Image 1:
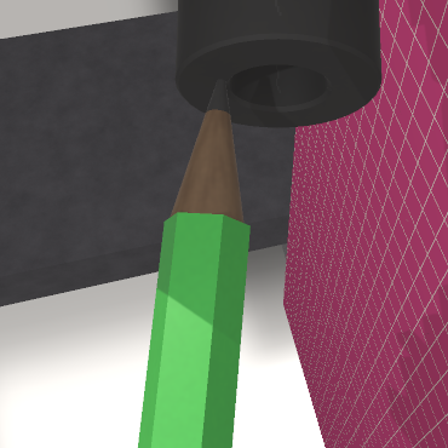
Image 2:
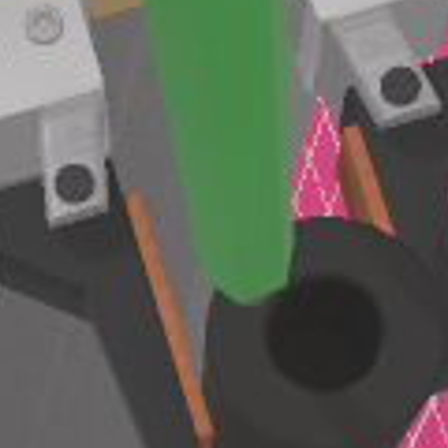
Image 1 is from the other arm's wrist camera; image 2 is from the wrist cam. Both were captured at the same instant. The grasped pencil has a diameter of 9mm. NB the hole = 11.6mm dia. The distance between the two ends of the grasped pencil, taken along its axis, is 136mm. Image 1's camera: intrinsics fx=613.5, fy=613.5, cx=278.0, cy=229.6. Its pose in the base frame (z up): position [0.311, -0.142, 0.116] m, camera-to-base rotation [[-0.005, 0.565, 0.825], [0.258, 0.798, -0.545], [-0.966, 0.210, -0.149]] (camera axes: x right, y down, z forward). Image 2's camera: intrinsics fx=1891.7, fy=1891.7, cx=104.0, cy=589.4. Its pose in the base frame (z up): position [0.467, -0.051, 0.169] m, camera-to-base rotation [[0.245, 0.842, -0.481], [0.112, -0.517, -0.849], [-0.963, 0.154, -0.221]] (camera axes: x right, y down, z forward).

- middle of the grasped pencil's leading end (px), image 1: (221, 81)
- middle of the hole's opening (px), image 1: (278, 90)
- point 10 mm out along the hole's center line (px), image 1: (278, 171)
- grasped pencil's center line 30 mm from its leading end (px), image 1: (193, 359)
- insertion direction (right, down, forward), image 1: [0.00, -0.98, 0.22]
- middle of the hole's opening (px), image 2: (326, 332)
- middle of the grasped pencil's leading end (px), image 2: (253, 304)
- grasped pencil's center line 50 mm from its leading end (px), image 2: (230, 119)
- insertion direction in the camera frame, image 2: [0.04, 0.11, 0.99]
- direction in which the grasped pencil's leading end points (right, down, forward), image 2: [0.11, 0.12, 0.99]
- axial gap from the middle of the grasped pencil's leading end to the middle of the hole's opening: 0.11 cm
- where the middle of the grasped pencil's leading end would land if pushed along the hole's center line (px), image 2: (252, 307)
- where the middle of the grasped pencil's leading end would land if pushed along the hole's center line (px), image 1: (221, 72)
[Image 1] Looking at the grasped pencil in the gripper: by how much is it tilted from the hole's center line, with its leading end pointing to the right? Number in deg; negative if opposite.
4.0
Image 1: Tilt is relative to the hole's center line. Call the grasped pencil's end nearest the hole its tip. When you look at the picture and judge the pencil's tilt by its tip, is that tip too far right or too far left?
The tip is too far right.
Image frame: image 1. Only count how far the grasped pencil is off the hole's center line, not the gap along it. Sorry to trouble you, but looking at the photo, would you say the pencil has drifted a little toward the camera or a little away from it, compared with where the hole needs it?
toward
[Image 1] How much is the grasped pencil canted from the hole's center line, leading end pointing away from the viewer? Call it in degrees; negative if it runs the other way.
1.5
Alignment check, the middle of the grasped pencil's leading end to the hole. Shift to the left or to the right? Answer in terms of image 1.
right
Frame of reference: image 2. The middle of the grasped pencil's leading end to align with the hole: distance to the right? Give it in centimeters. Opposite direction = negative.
0.73
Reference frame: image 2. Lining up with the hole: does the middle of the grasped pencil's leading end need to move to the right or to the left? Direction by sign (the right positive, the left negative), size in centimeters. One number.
0.73
